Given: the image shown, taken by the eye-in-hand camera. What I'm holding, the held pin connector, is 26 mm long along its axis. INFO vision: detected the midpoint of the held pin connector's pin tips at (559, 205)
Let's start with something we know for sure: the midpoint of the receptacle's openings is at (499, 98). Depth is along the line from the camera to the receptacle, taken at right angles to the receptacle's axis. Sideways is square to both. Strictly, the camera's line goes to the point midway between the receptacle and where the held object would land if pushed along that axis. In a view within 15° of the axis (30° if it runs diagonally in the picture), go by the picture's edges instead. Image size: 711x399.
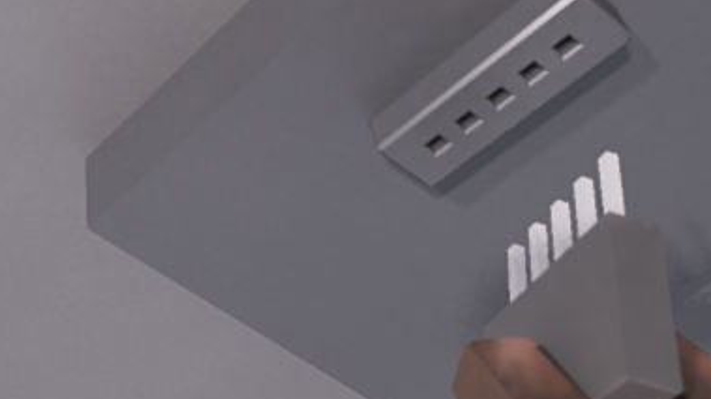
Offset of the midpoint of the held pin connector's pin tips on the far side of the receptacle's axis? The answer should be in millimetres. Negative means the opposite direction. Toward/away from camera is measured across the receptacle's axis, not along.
9
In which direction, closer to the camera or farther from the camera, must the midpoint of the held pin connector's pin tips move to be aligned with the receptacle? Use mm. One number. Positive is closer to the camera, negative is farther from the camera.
9
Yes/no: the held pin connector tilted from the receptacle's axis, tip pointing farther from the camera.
no
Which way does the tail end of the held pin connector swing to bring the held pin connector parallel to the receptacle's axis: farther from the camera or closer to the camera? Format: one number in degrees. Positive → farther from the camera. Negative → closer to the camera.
-2
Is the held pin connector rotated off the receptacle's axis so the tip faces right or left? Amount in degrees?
right, 13°
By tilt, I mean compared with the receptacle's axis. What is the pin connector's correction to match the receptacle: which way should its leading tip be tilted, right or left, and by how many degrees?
Left, 13 degrees
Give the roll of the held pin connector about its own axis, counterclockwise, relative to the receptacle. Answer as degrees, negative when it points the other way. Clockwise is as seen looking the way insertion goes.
23
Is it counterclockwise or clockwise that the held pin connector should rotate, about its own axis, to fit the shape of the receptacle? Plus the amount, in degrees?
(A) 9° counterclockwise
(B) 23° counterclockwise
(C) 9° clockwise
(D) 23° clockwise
D
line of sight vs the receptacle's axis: 39°
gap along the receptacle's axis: 7 mm
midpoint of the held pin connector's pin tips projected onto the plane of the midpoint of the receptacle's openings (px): (539, 160)
